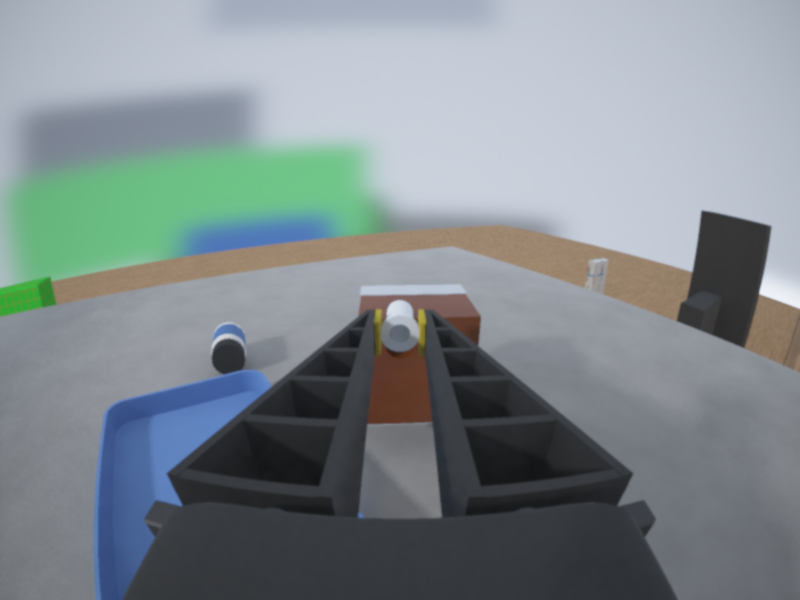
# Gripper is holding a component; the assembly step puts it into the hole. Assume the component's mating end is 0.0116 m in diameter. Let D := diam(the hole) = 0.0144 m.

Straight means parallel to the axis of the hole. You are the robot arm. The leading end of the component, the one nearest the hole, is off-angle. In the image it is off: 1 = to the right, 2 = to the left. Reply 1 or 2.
1
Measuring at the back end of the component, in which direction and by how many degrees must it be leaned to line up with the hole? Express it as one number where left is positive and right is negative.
-3°
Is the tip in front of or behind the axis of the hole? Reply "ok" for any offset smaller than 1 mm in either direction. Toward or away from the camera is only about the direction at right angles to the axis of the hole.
in front
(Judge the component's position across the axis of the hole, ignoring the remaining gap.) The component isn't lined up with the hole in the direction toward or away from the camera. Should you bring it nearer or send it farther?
Farther
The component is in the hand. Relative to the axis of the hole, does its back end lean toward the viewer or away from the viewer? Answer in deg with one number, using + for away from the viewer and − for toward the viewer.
-1
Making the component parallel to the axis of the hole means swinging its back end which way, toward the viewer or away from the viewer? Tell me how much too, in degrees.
away, 1 degree
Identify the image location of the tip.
(400, 312)
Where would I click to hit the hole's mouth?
(400, 345)
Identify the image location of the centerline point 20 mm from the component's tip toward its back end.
(400, 330)
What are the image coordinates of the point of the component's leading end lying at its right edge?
(412, 311)
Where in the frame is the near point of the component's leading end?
(398, 300)
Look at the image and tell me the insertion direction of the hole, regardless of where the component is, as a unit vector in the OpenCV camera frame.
[-0.05, -0.33, 0.94]
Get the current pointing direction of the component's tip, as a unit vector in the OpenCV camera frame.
[0.00, -0.32, 0.95]
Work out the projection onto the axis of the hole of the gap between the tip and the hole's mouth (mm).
1.5 mm
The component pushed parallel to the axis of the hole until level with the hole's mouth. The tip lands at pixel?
(399, 311)
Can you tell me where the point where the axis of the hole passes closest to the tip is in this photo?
(401, 346)
